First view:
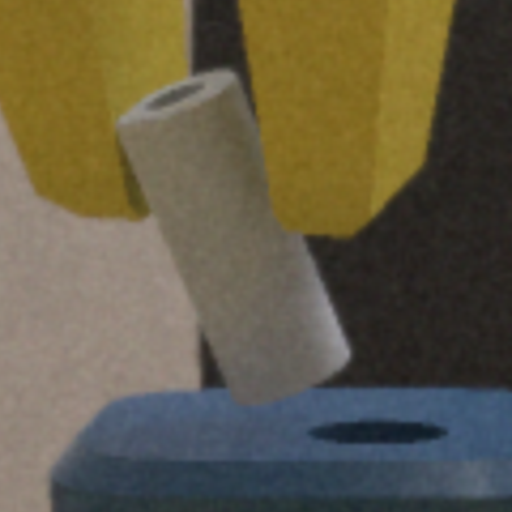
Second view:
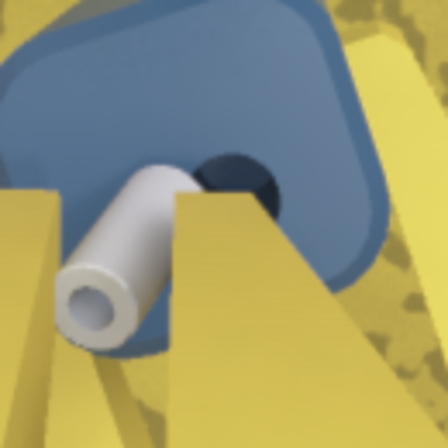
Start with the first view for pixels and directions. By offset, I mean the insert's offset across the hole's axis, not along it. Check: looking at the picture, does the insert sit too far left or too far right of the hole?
Too far left
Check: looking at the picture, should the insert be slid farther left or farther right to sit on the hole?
Farther right
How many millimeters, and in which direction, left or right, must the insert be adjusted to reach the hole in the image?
4 mm, right
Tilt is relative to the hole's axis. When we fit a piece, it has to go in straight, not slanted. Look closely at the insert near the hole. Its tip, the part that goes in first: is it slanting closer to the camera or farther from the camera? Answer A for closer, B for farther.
B
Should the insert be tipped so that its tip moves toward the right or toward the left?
Its tip should move toward the left.
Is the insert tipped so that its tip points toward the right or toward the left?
Its tip points toward the right.
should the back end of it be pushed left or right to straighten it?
right
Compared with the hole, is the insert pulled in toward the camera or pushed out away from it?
Pushed out
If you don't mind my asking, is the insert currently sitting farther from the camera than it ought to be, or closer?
farther
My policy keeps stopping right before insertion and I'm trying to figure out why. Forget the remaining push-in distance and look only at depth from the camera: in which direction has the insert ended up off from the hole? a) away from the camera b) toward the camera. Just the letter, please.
a
